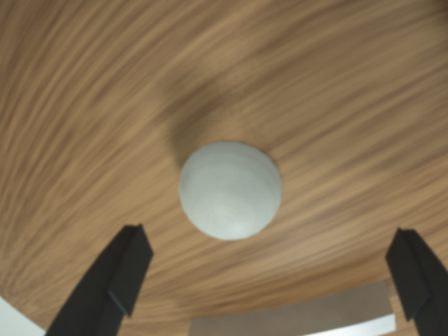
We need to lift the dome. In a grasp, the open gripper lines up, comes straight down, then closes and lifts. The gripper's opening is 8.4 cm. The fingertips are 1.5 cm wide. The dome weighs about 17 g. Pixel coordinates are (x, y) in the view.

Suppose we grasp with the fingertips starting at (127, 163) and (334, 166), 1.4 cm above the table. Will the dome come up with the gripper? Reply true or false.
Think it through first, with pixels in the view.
Way in: clear.
The fingers overlap it by 0.6 cm from their tips.
They meet a corner or a slope.
That's too steep for friction to hold.
Answer: false
